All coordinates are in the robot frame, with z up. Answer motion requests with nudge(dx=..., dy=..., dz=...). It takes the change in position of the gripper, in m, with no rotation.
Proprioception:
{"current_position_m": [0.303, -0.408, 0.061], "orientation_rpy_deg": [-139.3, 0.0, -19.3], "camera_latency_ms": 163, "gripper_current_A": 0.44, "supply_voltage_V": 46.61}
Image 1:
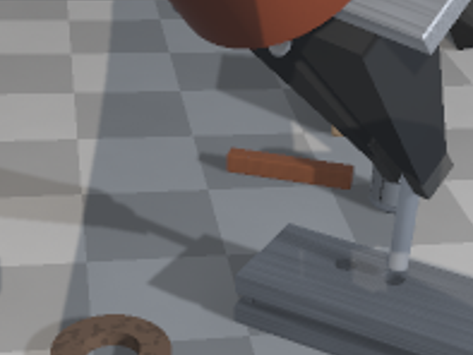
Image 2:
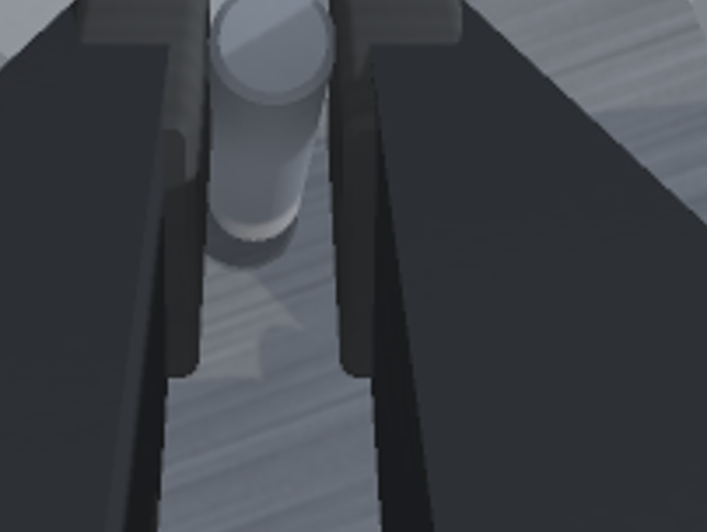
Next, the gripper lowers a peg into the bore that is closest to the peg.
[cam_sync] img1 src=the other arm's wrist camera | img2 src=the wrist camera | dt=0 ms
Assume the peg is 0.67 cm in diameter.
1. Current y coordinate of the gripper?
-0.408

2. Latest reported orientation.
[-139.3, 0.0, -19.3]

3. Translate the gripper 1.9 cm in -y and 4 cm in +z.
nudge(dx=0.000, dy=-0.019, dz=0.040)
